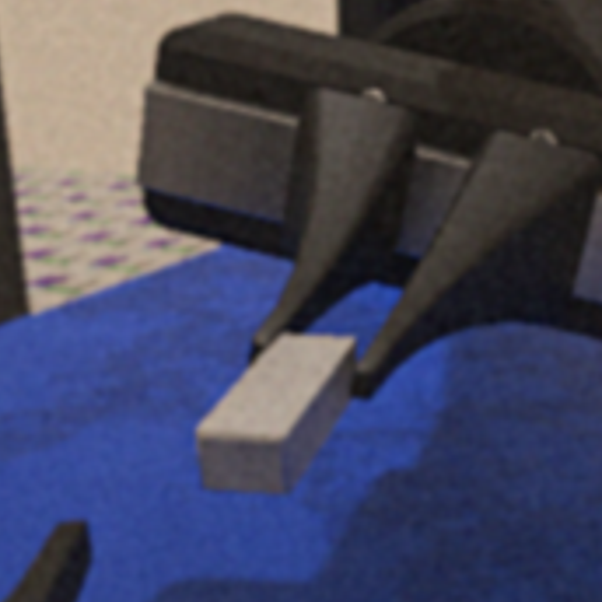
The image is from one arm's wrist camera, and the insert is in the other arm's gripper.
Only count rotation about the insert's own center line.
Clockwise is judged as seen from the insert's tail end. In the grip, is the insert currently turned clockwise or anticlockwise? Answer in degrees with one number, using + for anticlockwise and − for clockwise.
-12.8
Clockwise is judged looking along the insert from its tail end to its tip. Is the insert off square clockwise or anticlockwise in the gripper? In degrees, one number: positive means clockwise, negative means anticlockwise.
12.8
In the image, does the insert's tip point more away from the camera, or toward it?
toward
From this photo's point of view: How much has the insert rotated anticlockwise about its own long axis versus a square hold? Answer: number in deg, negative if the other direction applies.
12.8
